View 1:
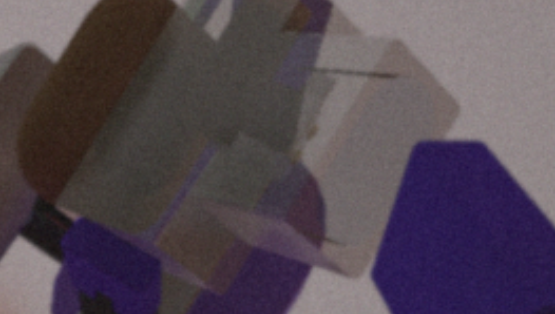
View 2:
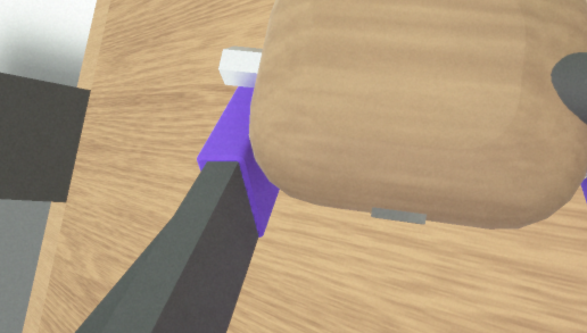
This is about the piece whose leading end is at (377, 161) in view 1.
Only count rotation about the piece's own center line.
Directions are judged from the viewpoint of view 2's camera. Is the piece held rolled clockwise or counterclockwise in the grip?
clockwise
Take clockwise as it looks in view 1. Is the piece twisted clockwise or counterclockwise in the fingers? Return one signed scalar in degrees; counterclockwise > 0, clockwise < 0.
7
